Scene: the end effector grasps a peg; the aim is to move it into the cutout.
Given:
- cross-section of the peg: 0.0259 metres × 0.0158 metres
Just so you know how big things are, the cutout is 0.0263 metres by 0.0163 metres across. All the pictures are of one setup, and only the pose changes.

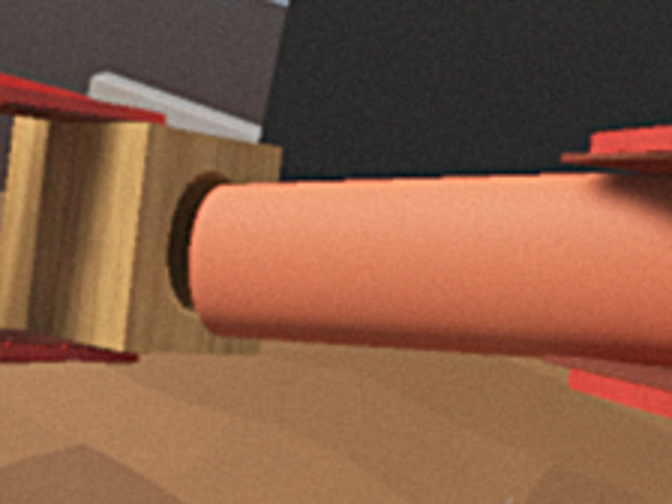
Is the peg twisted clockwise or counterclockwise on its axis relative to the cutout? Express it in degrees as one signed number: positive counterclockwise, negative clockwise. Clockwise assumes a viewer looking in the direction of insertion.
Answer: 1
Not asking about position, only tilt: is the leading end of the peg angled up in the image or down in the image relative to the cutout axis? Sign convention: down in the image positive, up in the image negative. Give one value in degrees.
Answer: 4
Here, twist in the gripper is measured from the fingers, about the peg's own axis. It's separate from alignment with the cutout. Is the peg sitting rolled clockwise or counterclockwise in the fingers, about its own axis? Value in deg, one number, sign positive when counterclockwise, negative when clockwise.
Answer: 0
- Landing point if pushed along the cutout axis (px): (150, 252)

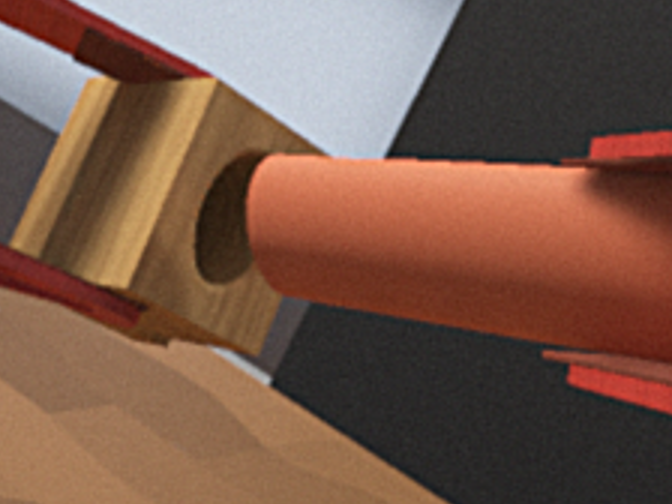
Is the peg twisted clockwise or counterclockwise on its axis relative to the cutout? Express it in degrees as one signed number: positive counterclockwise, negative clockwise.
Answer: 40
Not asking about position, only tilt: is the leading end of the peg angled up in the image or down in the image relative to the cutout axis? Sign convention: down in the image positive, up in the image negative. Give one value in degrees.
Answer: -2
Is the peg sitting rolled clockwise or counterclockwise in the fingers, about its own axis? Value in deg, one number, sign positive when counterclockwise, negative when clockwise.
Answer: 18
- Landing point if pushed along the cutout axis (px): (247, 224)

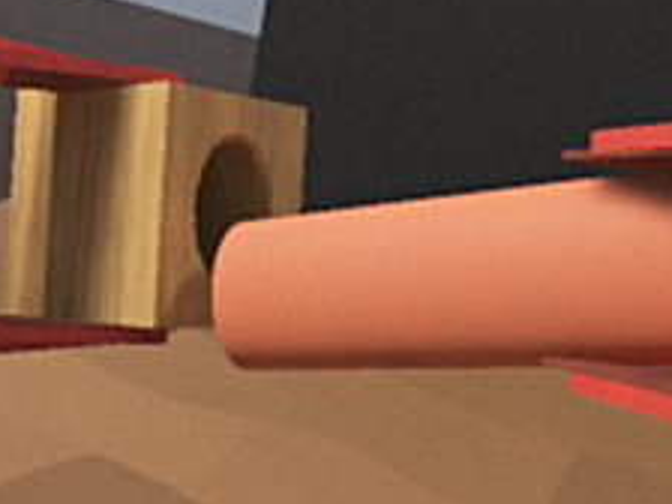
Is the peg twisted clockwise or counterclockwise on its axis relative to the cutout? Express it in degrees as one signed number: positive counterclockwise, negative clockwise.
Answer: 0
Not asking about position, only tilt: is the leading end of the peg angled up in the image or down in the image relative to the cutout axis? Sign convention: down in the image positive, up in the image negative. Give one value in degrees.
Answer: 5
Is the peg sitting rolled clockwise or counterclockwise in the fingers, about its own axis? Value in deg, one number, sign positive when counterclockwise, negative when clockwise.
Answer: 0
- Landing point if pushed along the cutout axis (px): (227, 295)
